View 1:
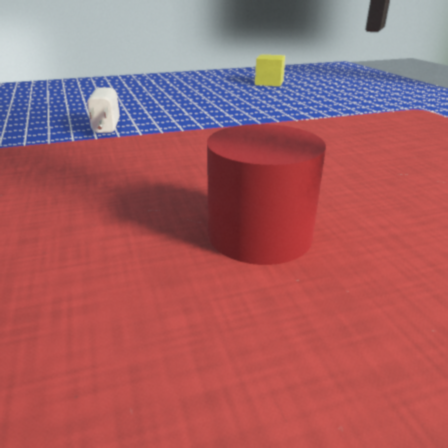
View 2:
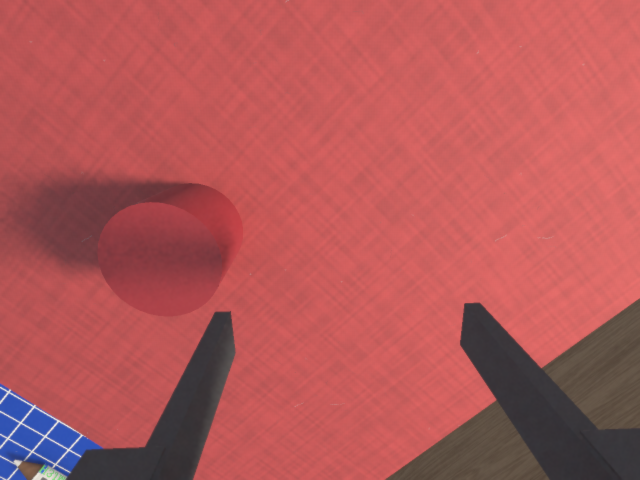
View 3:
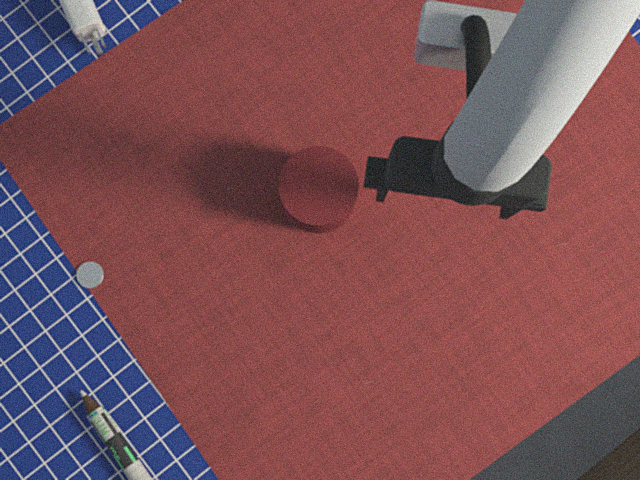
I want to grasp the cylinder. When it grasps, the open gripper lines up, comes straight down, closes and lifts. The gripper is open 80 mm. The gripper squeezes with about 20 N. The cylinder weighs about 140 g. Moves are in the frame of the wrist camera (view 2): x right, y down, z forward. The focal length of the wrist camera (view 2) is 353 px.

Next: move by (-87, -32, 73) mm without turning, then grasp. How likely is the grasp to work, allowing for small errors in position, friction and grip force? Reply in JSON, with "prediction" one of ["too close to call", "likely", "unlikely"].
{"prediction": "likely"}

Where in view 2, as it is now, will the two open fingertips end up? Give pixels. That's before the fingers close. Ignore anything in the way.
(110, 240) and (254, 235)

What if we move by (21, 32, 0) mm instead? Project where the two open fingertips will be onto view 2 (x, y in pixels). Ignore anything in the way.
(295, 423) and (522, 414)

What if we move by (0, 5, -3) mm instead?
(232, 348) and (465, 339)

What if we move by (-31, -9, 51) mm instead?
(196, 285) and (357, 280)
